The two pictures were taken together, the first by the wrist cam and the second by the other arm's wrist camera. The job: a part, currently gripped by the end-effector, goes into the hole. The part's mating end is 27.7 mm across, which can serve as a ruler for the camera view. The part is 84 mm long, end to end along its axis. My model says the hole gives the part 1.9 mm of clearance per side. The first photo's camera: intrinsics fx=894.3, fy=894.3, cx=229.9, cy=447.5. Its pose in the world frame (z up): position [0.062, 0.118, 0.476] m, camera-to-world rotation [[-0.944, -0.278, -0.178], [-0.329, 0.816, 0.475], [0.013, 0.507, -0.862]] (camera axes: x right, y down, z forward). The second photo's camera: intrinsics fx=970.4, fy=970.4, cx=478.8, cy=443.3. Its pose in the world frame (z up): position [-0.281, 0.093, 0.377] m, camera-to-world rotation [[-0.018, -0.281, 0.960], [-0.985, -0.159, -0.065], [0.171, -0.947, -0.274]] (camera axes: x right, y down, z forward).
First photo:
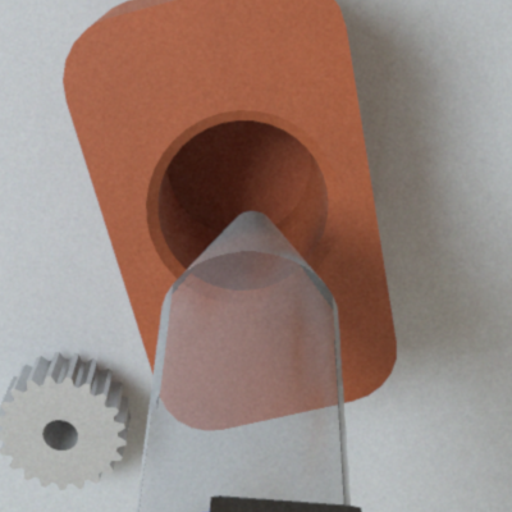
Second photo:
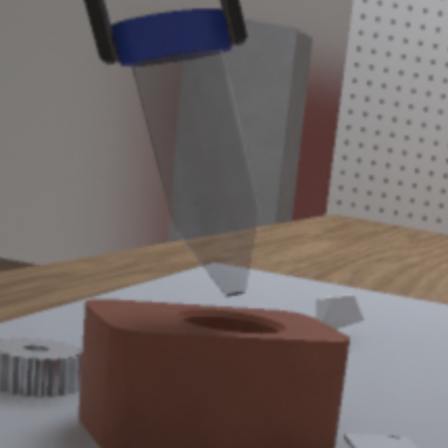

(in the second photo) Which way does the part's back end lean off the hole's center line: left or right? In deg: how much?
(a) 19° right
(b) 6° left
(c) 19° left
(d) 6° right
c
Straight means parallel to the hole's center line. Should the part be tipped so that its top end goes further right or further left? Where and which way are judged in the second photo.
right
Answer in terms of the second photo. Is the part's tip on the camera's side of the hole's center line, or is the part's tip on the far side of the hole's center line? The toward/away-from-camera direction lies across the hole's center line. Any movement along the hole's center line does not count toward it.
Camera's side
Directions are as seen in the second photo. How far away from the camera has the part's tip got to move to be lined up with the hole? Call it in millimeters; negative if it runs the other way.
1
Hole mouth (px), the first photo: [243, 212]
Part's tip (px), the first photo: [252, 228]
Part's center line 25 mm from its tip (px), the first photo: [249, 324]
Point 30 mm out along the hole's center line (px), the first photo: [248, 267]
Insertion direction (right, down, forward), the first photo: [-0.01, -0.51, 0.86]
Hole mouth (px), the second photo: [232, 321]
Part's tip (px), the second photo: [235, 294]
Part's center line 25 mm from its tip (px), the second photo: [216, 217]
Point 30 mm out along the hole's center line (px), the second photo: [241, 230]
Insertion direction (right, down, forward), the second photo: [-0.17, 0.95, 0.27]
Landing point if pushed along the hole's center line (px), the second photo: [232, 322]
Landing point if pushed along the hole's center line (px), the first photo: [250, 213]
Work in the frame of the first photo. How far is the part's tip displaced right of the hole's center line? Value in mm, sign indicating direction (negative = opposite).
1
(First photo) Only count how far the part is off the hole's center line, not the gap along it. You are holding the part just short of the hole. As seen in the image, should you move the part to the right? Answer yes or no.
No
